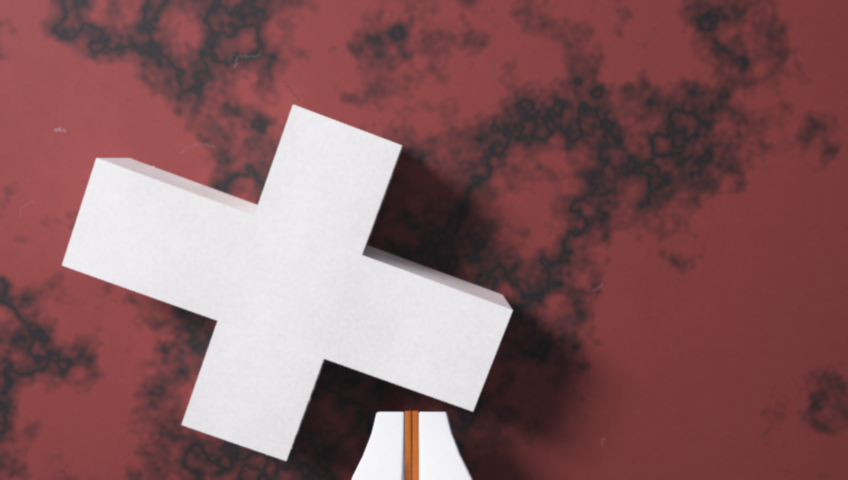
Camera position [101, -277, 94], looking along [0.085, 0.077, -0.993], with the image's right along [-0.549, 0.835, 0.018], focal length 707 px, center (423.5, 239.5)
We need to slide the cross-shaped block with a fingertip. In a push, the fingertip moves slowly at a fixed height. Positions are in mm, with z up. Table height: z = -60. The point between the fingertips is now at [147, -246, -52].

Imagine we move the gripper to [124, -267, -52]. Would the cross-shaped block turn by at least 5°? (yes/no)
yes

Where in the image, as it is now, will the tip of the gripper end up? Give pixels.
[389, 280]

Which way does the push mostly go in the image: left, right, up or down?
up

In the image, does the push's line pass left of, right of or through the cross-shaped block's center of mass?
Right of it

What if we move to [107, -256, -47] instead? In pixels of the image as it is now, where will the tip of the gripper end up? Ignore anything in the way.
[481, 242]
